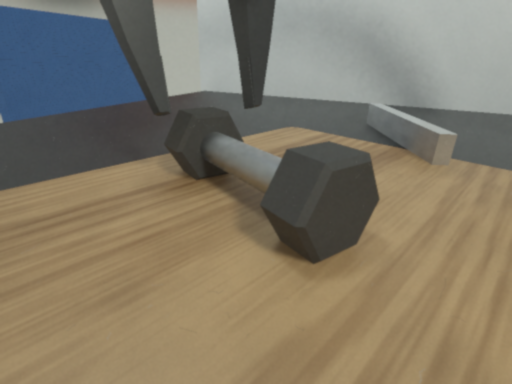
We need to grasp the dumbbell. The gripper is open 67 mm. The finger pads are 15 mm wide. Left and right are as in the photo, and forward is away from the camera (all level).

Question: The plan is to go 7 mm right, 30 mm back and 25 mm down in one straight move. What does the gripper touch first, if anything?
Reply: Nothing
